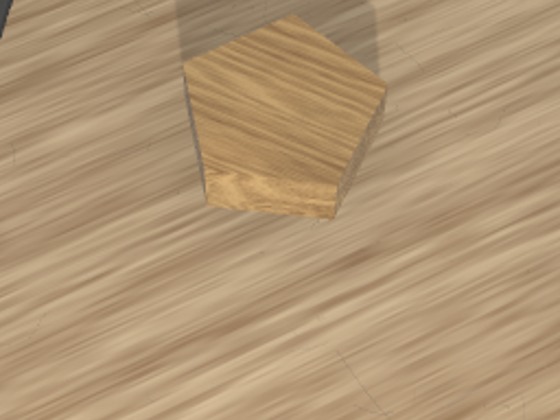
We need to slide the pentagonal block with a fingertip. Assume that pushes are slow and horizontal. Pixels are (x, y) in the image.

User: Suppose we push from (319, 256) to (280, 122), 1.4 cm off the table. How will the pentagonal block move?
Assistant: It slides along with almost no turn.
